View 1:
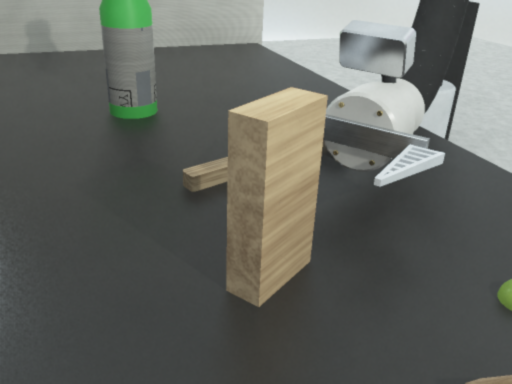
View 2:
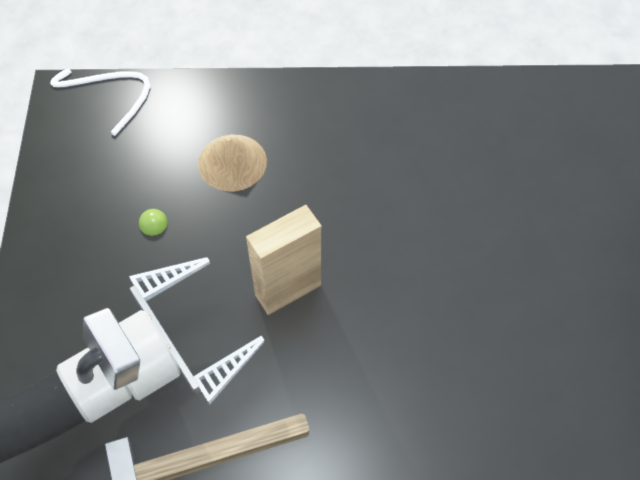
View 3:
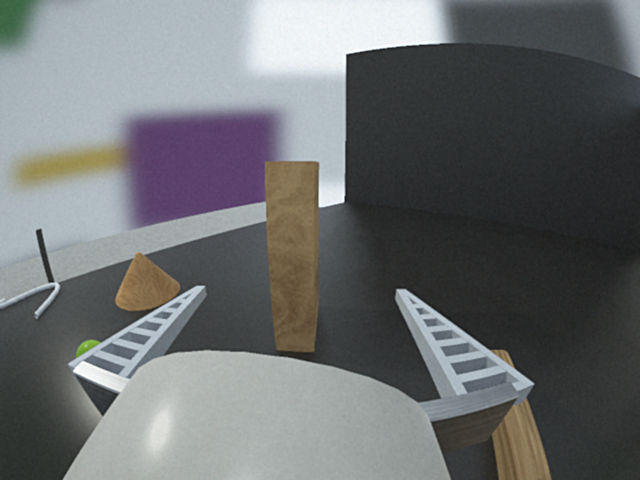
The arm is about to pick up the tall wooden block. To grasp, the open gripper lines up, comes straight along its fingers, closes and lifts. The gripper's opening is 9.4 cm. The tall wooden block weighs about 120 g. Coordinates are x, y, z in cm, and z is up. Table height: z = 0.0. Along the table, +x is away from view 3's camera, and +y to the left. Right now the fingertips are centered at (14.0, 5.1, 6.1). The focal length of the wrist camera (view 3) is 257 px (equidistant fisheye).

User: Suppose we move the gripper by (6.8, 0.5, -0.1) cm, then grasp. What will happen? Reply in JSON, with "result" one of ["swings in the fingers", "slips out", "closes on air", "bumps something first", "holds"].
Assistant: {"result": "holds"}

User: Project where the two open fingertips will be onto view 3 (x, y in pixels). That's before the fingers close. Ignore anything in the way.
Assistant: (236, 249) and (364, 251)

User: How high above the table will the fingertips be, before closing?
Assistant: 6.0 cm
